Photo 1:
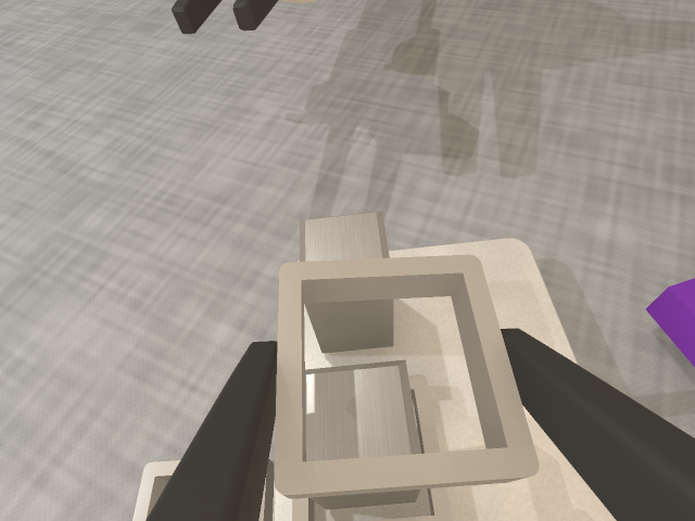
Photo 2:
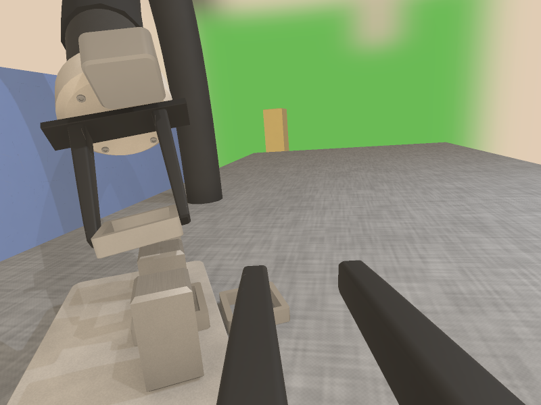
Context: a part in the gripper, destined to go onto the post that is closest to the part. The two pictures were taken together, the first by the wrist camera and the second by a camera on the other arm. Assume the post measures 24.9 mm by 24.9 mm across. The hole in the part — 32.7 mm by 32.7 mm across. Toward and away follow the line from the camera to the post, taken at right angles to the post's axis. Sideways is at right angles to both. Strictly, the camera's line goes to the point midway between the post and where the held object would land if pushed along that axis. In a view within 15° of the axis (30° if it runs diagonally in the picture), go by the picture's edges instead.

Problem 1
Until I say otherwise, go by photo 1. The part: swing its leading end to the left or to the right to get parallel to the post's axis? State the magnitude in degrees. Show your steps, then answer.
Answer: Leading end at (387, 372)
10 mm back along its center line: (393, 355)
If it were straight, that would be at (386, 352)
The difference has a component of 6.4 px to the right
At about 5.57 px/mm, that's 6.4 / 5.57 = 1.1 mm
Its top leans asin(1.1 / 10) = 6° that way, so its leading end points to the left
=> right, 6 degrees

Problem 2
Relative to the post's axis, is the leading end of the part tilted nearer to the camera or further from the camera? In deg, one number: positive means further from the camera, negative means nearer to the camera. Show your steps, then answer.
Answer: Leading end at (387, 372)
10 mm back along its center line: (393, 355)
If it were straight, that would be at (386, 352)
The difference has a component of 3.1 px nearer to the camera
At about 5.29 px/mm, that's 3.1 / 5.29 = 0.6 mm
Its top leans asin(0.6 / 10) = 3° that way, so its leading end points further from the camera
=> 3

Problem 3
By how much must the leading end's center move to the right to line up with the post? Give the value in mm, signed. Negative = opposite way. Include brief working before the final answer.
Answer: Leading end at (387, 372), post at (355, 417)
Gap along the axis ≈ 9.4 mm
Pushed straight on, it lands at (387, 388)
Its miss has a component of 36.0 px to the right
Scale that way ≈ 4.66 px/mm
Offset = 36.0 / 4.66 = 7.7 mm
=> -7.7

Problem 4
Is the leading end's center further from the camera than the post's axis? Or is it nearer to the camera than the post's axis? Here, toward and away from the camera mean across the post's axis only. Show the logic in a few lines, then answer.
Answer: Photo 1: leading end at (387, 372), post at (355, 417)
Photo 2: leading end at (143, 236), post at (160, 247)
Let g be the gap along the axis, d the offset away from photo 1's camera, and s the offset to the right in photo 1
s ≈ 7.7 mm
In photo 1 it looks 6.3 mm out along the axis: 0.26 g + 0.95 d - 0.15 s = 6.3
In photo 2 it looks 7.2 mm out along the axis: 0.95 g - 0.32 d = 7.2
Solving: g = 9.4 mm, d = 5.3 mm
=> further
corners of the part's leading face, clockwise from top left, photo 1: (284, 286), (465, 278), (518, 481), (280, 500)
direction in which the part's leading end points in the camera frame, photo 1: [-0.03, 0.54, 0.84]
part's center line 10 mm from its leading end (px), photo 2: (138, 219)
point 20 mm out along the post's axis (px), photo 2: (155, 213)
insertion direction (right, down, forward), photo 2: [0.07, 0.97, 0.23]
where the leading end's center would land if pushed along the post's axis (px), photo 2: (146, 252)
